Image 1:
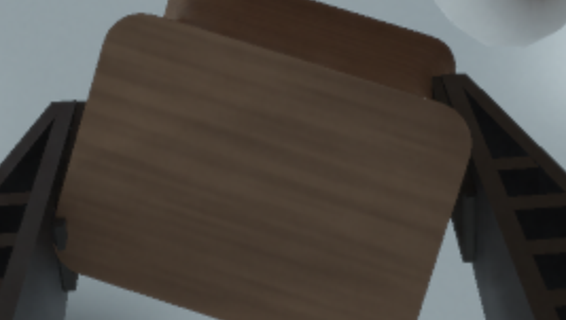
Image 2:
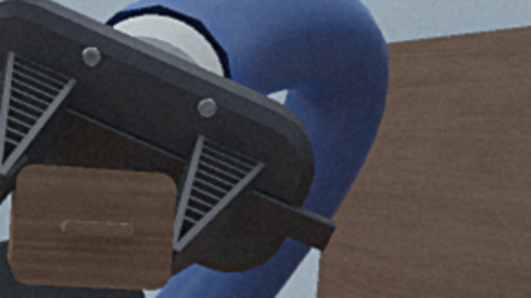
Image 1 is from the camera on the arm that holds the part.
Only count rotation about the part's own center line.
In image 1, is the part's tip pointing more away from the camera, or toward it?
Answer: Away

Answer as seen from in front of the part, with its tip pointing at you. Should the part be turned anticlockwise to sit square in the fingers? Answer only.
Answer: No

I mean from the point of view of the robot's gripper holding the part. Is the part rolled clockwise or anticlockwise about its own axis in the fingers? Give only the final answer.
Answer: Clockwise

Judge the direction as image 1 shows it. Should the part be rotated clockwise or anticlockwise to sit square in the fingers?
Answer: Anticlockwise
